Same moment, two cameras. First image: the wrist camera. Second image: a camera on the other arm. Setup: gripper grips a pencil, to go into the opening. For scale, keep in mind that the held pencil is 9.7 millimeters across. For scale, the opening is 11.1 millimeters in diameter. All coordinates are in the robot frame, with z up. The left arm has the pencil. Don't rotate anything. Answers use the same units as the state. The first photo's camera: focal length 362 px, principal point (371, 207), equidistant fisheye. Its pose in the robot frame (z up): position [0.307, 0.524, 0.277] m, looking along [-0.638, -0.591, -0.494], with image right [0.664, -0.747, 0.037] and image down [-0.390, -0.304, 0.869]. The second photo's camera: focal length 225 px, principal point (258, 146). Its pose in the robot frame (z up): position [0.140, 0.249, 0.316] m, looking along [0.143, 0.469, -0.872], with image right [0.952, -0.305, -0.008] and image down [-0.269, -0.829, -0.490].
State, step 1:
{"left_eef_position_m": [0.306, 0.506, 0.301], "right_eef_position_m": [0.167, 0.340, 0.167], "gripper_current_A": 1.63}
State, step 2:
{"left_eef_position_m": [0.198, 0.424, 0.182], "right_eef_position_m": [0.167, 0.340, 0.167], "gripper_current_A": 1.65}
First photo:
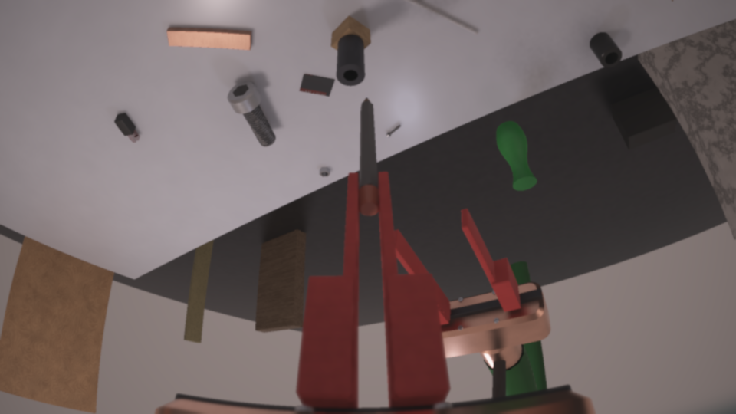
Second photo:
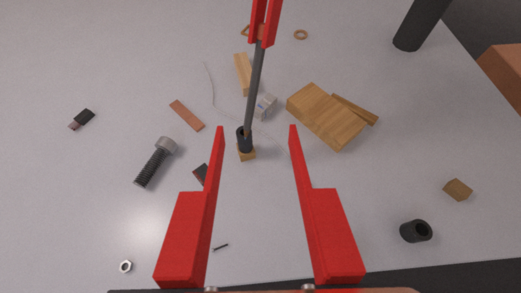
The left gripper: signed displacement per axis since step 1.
[-0.108, -0.082, -0.119]
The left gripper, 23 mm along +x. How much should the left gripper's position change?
[0.023, 0.000, 0.000]
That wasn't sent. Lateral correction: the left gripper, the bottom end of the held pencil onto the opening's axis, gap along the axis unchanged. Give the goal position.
[0.201, 0.442, 0.182]
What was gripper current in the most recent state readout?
1.65 A
